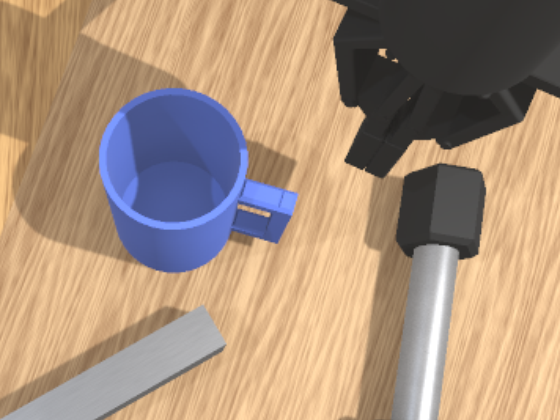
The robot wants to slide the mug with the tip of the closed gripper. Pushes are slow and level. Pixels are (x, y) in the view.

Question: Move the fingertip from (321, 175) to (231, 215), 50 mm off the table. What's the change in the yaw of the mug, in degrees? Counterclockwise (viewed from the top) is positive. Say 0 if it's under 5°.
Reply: -31
